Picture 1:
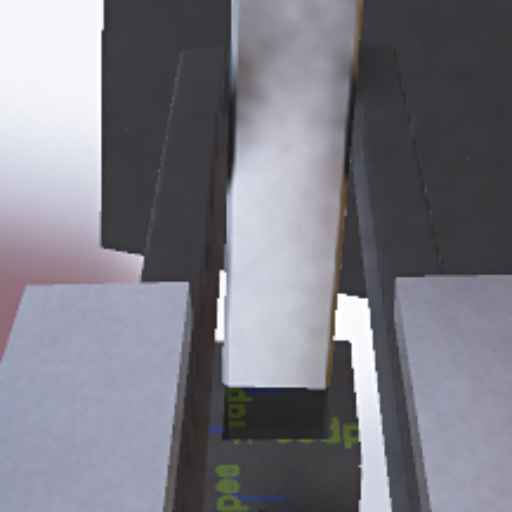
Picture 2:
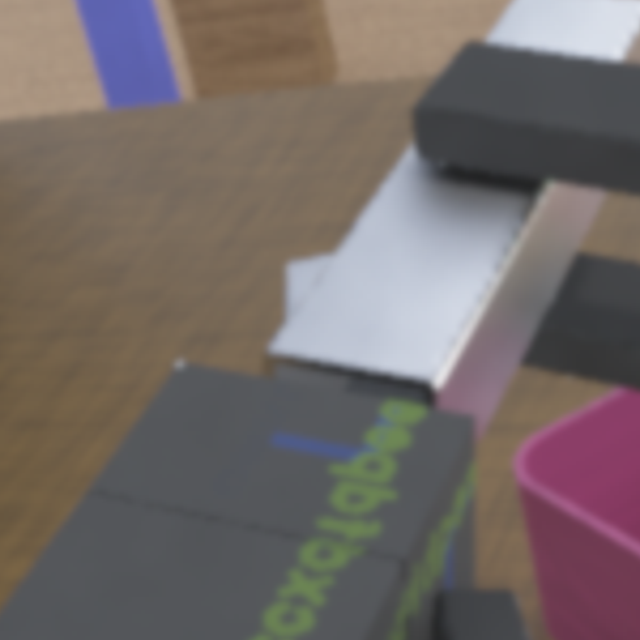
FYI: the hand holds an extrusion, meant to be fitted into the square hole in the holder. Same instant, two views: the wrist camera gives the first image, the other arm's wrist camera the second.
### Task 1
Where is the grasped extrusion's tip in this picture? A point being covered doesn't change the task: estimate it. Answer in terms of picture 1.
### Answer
(276, 347)
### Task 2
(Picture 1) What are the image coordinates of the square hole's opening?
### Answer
(276, 397)
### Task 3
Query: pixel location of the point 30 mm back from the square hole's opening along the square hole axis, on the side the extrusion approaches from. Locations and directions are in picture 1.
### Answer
(277, 276)
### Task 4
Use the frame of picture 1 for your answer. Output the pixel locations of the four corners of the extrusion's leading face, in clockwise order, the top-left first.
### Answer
(227, 310), (325, 312), (330, 388), (222, 386)
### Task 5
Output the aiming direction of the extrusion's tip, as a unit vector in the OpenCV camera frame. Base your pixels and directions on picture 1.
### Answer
[-0.05, 0.91, 0.41]
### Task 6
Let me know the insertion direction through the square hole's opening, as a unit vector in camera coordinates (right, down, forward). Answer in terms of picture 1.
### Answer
[-0.02, 0.91, 0.41]
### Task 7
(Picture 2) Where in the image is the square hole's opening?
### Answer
(331, 506)
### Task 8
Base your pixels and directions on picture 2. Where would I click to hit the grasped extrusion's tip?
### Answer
(350, 439)
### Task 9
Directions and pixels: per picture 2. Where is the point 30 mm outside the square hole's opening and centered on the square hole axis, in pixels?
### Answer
(423, 343)
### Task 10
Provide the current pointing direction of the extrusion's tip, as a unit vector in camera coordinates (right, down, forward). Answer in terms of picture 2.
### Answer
[-0.41, 0.61, -0.68]
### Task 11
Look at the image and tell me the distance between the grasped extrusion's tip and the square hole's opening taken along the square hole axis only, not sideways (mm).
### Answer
11.0
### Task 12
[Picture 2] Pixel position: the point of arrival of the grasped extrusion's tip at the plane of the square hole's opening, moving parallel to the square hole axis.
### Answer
(314, 502)
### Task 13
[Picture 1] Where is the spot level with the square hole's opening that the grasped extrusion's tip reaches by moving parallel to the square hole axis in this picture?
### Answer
(276, 389)
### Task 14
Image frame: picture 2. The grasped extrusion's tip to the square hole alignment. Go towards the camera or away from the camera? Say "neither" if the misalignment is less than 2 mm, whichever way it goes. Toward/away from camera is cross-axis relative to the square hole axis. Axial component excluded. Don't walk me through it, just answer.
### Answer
neither
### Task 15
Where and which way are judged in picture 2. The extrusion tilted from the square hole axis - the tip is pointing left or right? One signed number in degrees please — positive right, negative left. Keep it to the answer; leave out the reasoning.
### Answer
-1
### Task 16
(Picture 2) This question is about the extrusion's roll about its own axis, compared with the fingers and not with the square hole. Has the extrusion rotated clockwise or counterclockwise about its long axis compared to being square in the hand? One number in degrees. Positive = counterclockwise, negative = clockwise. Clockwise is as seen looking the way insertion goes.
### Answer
0
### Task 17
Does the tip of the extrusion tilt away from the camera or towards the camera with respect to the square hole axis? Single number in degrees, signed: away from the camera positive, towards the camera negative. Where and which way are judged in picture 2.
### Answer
-2
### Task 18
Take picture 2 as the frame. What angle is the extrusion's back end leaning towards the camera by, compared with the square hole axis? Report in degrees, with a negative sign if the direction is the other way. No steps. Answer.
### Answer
-2
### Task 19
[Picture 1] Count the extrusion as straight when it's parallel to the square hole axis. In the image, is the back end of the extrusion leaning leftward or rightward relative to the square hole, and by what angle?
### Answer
Rightward, 2°
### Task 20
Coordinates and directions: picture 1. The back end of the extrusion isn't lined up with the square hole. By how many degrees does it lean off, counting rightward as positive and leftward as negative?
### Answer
+2°
